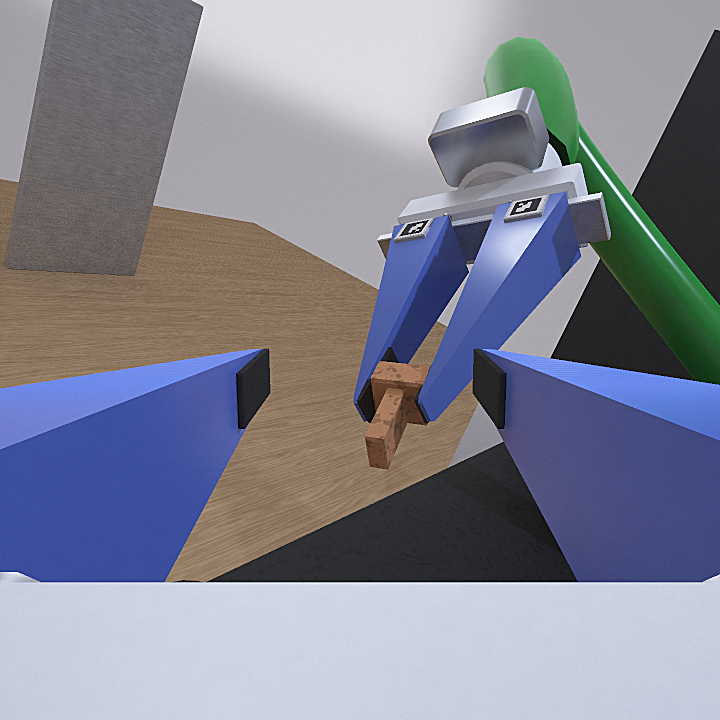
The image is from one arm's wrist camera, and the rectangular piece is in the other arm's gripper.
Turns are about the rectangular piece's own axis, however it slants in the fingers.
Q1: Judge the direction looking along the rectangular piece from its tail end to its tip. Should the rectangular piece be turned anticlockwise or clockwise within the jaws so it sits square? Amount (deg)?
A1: 15° clockwise
